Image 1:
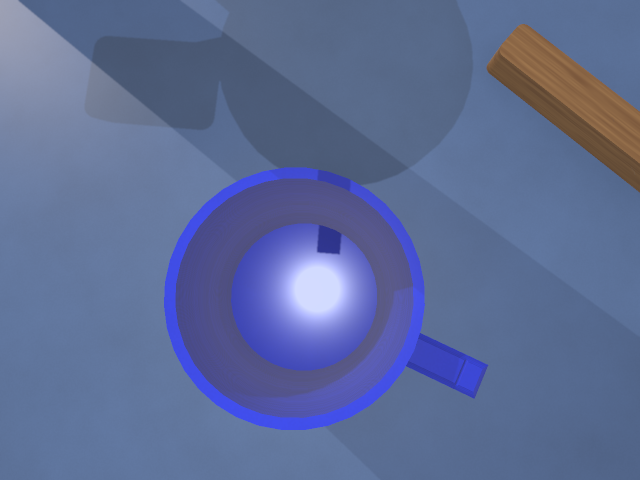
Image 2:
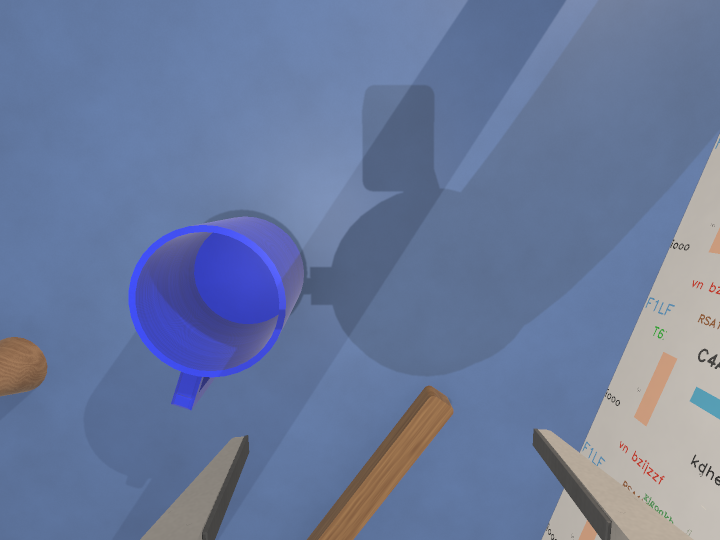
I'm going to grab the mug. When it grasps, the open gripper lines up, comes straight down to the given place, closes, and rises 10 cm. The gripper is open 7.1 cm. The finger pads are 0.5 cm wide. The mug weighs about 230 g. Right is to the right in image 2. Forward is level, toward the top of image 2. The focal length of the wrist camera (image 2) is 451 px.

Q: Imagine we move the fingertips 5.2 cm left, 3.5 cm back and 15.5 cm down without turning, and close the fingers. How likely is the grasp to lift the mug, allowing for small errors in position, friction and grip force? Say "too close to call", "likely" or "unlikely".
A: unlikely

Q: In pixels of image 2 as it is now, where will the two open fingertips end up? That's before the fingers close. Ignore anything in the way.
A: (221, 358) and (340, 355)

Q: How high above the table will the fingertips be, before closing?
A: 6.1 cm
